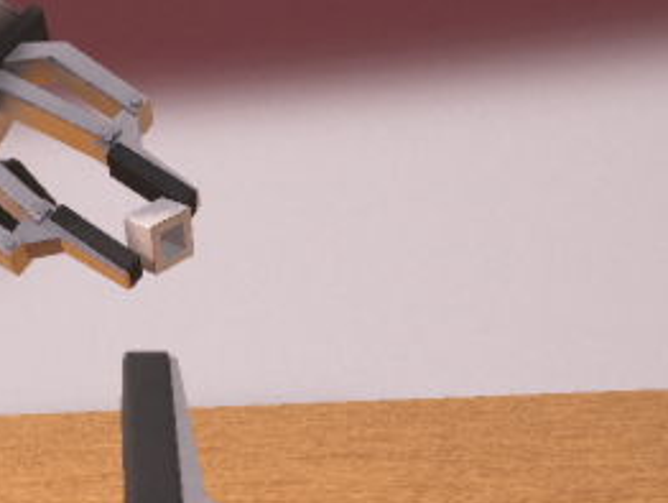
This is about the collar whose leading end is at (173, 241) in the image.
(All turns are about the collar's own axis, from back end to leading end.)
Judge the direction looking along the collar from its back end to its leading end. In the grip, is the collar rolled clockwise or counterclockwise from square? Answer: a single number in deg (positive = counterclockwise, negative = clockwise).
24.0
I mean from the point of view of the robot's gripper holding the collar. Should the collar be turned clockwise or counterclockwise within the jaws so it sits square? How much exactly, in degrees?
Clockwise, 24.0 degrees
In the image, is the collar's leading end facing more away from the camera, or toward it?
Toward
